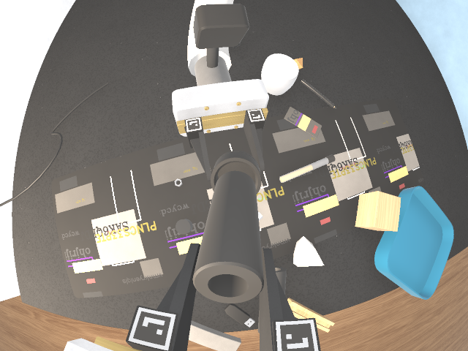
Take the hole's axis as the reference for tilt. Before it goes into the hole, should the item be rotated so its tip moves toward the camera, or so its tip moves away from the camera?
It should be rotated so its tip moves away from the camera.
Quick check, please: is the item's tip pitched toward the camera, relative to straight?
Yes
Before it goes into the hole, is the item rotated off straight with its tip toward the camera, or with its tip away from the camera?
It's rotated with its tip toward the camera.
